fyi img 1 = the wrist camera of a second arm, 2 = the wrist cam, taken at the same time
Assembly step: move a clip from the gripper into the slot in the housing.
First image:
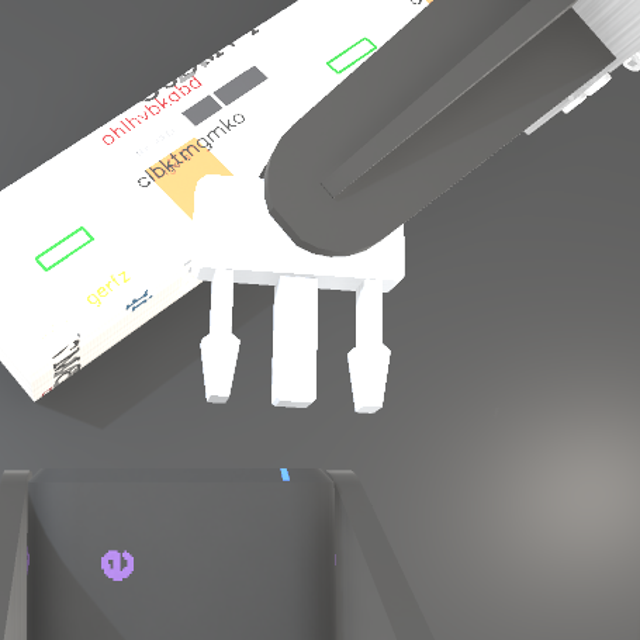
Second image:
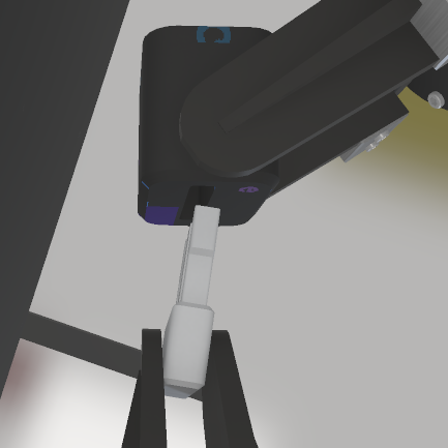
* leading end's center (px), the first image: (293, 404)
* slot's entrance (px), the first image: (185, 468)
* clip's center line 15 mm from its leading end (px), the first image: (295, 313)
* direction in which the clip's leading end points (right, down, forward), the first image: [-0.06, 0.97, -0.22]
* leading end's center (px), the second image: (201, 227)
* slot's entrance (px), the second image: (195, 204)
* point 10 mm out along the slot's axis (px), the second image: (195, 243)
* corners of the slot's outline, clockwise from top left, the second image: (190, 185), (216, 186), (200, 220), (178, 219)
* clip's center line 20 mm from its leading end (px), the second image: (188, 315)
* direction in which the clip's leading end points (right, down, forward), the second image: [0.17, -0.96, 0.23]
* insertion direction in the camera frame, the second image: [0.02, -0.99, 0.17]
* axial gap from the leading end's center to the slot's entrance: 10.0 mm
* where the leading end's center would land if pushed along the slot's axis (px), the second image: (201, 183)
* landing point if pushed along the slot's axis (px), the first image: (294, 468)
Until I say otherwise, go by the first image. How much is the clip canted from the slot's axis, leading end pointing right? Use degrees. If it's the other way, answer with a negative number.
-2.4
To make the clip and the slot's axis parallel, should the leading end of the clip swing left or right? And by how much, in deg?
2.4° right
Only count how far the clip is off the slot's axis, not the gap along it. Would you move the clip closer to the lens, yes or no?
Yes
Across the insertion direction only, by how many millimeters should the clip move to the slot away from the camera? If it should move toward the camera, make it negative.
-3.1 mm
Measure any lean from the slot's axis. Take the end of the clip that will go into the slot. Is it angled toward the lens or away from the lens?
Toward the lens
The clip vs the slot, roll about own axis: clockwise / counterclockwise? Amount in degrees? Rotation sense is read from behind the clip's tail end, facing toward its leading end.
1.1° counterclockwise
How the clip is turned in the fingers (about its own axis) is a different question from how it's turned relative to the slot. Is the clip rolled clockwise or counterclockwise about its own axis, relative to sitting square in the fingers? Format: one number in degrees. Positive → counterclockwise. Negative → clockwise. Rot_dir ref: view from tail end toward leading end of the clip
-0.3
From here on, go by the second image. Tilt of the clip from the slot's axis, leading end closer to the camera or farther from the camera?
farther
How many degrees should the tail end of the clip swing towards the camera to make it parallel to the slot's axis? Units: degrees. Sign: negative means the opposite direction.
-4.6
